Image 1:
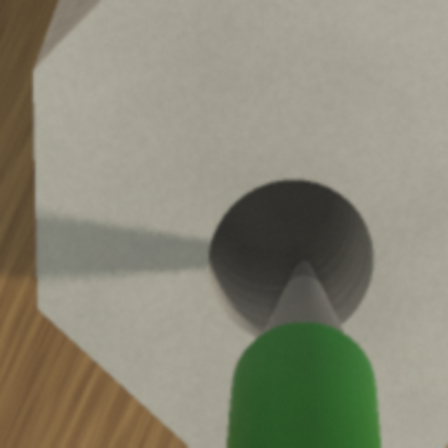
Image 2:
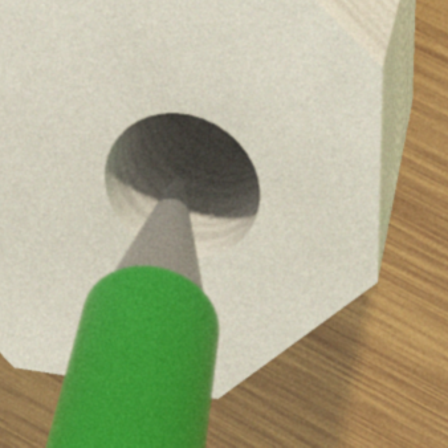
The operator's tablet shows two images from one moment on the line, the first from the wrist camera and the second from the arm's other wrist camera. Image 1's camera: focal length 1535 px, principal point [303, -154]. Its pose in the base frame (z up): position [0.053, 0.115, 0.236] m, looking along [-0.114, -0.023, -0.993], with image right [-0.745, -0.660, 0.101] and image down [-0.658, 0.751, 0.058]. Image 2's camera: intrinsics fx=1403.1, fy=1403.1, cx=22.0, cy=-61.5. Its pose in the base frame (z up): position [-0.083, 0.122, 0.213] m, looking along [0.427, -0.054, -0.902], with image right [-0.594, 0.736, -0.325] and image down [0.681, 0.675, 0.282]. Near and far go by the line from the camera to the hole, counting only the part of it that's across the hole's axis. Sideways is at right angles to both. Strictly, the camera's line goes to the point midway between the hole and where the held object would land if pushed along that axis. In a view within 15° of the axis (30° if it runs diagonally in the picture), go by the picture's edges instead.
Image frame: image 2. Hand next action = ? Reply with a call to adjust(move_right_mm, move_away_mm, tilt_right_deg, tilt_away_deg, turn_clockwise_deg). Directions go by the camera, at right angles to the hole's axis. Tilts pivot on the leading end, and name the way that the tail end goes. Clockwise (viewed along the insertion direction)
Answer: adjust(0.5, 1.2, -9, -2, 0)

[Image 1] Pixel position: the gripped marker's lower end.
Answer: [303, 266]

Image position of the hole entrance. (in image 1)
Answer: [291, 261]

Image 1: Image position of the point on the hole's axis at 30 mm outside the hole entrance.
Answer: [319, 360]

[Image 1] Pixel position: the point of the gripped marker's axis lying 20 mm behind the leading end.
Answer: [303, 351]

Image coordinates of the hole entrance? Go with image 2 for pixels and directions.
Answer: [181, 186]

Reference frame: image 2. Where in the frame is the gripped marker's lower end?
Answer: [177, 183]

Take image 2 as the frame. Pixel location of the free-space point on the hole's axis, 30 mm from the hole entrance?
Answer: [117, 311]

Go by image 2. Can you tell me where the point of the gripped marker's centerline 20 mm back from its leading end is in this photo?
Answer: [158, 280]

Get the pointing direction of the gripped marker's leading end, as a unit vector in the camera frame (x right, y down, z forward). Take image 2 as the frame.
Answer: [0.20, -0.38, 0.90]

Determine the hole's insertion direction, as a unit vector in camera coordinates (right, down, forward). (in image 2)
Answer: [0.33, -0.28, 0.90]

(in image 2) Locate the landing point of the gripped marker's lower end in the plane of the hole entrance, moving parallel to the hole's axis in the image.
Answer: [180, 176]

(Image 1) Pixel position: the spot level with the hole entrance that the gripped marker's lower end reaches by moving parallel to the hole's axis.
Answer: [302, 261]
